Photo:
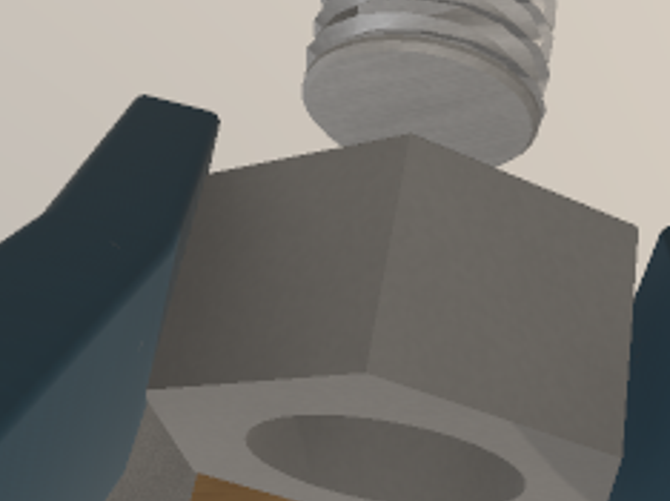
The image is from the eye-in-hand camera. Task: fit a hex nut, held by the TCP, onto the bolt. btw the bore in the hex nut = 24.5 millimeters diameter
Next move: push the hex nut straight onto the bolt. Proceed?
Not yet. Shift the hex nut 2.5 mm left and 5.2 mm towards the camera. Then guide it straight on.
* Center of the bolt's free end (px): (418, 117)
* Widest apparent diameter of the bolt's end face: 227 px
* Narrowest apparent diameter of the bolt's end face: 119 px
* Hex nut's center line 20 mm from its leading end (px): (385, 461)
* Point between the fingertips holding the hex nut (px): (414, 275)
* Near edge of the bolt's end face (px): (428, 53)
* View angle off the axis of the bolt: 58°
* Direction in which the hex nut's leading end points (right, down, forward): [0.16, -0.85, 0.51]
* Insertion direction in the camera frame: [0.16, -0.85, 0.50]
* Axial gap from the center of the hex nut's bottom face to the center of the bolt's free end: 11.7 mm
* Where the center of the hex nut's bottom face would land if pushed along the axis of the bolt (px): (439, 149)
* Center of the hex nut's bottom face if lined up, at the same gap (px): (398, 225)
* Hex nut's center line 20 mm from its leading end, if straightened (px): (385, 461)
